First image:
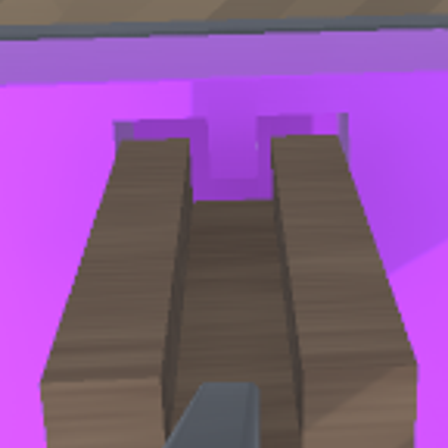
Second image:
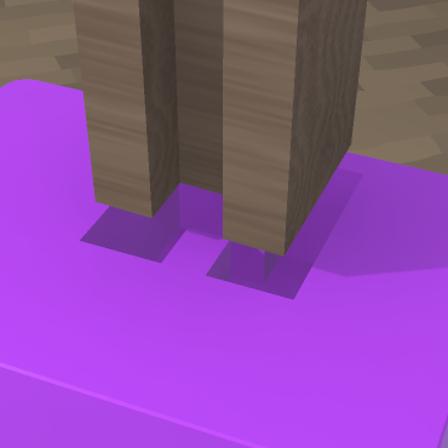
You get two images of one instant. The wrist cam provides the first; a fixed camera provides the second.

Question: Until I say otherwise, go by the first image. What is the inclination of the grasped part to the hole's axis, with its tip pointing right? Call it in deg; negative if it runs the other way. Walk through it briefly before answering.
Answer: Tip at (233, 236)
50 mm back along its center line: (235, 374)
If it were straight, that would be at (228, 363)
The difference has a component of 7.1 px right
At about 6.9 px/mm, that's 7.1 / 6.9 = 1.0 mm
Its rear end leans asin(1.0 / 50) = 1° that way, so its tip points left
Answer: -1
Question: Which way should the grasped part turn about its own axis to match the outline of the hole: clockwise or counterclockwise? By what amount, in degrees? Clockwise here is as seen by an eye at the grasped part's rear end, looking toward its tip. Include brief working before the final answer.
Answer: Across its tip, its midline runs from (128, 240) to (336, 232)
Matched to the hole, that would run from (128, 241) to (336, 231)
So it's rolled about 1° clockwise
Answer: counterclockwise, 1 degree
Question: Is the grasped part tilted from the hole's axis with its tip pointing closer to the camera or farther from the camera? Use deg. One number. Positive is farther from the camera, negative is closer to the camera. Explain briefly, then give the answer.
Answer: If it were straight, the grasped part would be seen about 21° from end-on
It's seen about 23° from end-on
Its rear end leans 23 - 21 = 2° farther from the camera, so its tip points closer to the camera
Answer: -2
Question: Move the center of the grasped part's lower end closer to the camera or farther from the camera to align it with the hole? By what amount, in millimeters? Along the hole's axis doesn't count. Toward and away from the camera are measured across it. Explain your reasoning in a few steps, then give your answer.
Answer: The first image: tip at (233, 236), hole at (237, 227)
The second image: tip at (228, 171), hole at (228, 205)
Let g be the gap along the axis, d the offset away from the first image's camera, and s the offset to the right in the first image
s ≈ -0.6 mm
In the first image it looks 1.7 mm out along the axis: 0.36 g + 0.93 d = 1.7
In the second image it looks 7.0 mm out along the axis: 0.81 g - 0.52 d - 0.27 s = 7.0
Solving: g = 7.7 mm, d = -1.2 mm
Answer: farther, 1.2 mm
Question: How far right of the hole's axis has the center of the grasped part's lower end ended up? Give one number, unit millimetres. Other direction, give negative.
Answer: -0.6
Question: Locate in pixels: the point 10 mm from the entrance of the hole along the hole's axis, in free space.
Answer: (236, 246)
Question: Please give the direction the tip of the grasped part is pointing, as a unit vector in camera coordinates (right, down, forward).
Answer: [-0.10, -0.36, 0.93]
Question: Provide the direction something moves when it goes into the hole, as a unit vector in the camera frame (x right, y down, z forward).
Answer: [-0.08, -0.32, 0.94]
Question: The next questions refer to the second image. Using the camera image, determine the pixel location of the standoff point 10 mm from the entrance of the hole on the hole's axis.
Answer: (228, 166)
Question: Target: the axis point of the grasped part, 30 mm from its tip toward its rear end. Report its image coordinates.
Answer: (229, 41)
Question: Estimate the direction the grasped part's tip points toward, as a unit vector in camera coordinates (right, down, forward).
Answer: [-0.03, 0.73, 0.68]
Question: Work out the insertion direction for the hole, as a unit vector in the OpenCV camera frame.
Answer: [-0.03, 0.76, 0.65]
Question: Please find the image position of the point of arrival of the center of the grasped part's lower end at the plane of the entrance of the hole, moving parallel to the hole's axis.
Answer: (228, 202)
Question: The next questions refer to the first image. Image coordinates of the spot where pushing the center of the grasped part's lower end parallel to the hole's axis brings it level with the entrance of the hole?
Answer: (234, 222)
